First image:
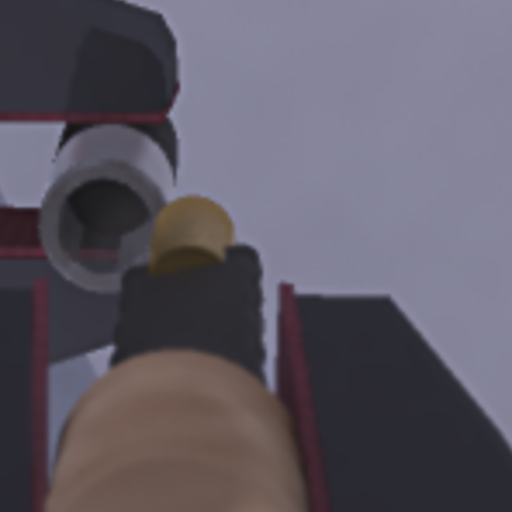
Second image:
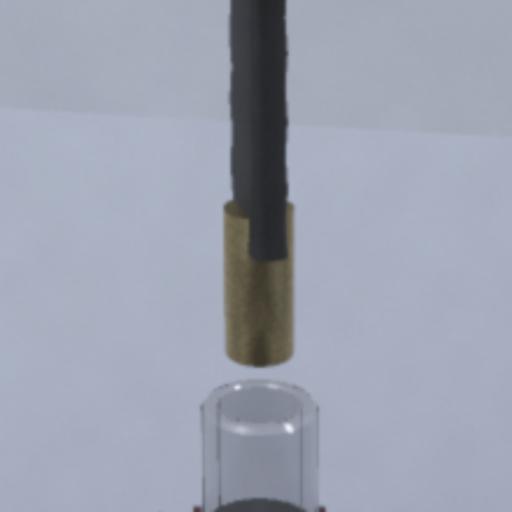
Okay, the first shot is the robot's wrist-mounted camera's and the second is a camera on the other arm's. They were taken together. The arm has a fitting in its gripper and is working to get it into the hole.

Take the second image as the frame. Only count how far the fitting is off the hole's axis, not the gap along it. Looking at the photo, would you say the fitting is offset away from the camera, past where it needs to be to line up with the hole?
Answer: Yes
